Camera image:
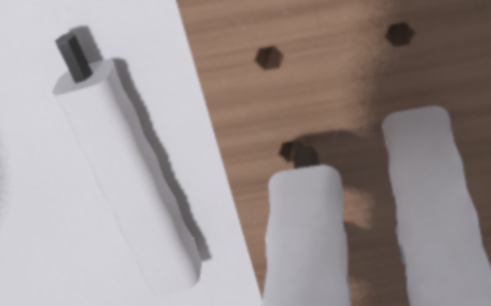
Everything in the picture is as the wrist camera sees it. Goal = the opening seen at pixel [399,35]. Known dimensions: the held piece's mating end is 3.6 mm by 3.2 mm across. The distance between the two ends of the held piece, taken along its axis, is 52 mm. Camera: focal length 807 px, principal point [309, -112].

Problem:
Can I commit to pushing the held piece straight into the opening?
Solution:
Not yet. Move the held piece 15 mm right and 17 mm closer to the camera. Then guide it straight in.
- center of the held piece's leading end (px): [306, 154]
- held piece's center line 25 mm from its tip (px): [307, 296]
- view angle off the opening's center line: 31°
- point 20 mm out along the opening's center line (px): [419, 123]
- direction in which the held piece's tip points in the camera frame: [-0.01, -0.34, 0.94]
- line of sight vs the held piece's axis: 38°
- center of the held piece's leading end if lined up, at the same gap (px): [401, 43]
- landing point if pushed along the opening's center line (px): [306, 146]
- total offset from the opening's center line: 23 mm
